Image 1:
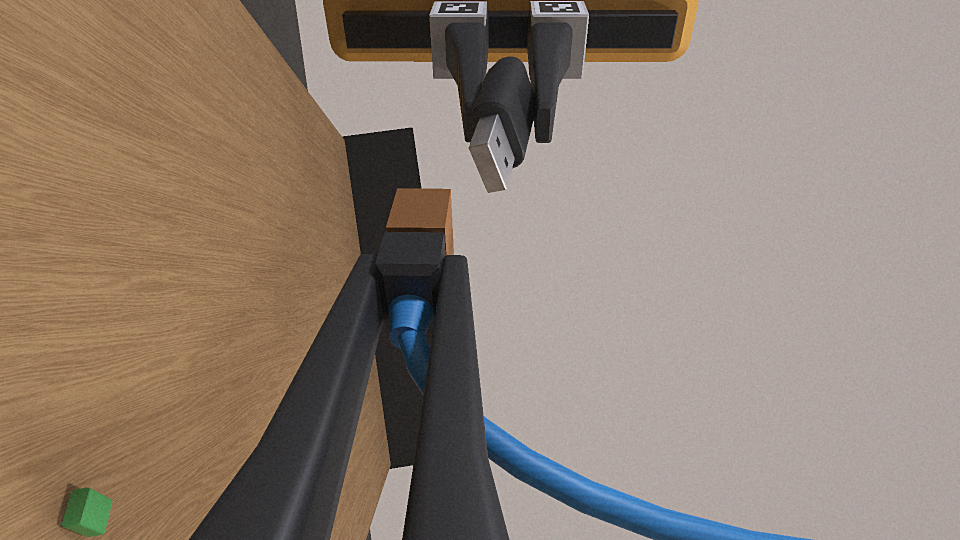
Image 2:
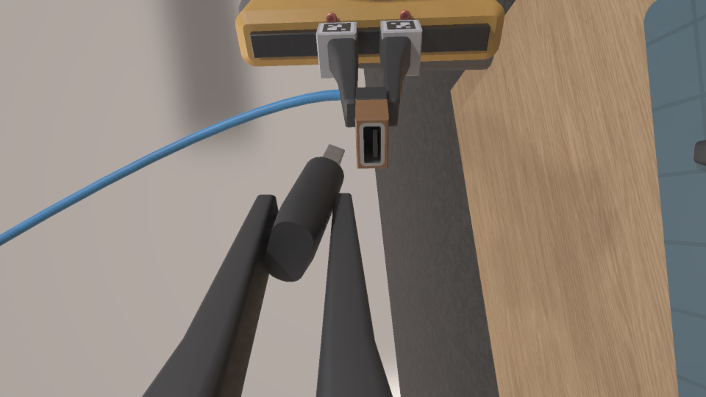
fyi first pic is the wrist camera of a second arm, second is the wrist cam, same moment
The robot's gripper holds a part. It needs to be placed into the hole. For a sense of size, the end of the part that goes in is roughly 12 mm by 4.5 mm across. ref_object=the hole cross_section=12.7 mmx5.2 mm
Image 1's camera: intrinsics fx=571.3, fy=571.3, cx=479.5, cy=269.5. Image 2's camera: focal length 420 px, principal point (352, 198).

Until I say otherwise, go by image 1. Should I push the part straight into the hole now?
Not yet. Tilt the part's tail end 8 degrees left and 8 degrees away from the camera, pivoting on its tip. Turn it 19 degrees counterclockwise, as seen from its tail end. Move the part 10.5 mm left and 5.2 mm away from the camera. Then guide it straight in.

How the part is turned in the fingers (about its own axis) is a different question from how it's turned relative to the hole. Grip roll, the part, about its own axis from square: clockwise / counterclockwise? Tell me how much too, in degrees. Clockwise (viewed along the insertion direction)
Clockwise, 20 degrees

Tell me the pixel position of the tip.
(487, 169)

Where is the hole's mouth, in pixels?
(427, 226)

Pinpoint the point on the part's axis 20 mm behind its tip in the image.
(503, 120)

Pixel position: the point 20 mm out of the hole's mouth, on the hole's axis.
(437, 175)

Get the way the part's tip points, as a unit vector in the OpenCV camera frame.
[-0.19, 0.70, -0.69]

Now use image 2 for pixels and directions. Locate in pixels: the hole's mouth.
(372, 145)

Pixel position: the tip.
(331, 165)

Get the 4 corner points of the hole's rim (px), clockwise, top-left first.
(363, 126), (380, 126), (380, 162), (364, 163)

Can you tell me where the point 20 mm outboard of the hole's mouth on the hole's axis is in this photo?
(373, 184)

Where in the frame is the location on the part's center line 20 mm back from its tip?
(311, 205)

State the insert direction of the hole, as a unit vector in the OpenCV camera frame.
[0.02, -0.61, 0.79]

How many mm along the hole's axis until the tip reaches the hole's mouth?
16.1 mm

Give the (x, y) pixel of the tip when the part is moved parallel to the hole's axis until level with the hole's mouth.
(334, 135)

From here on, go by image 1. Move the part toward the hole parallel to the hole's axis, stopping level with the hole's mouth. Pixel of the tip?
(485, 211)
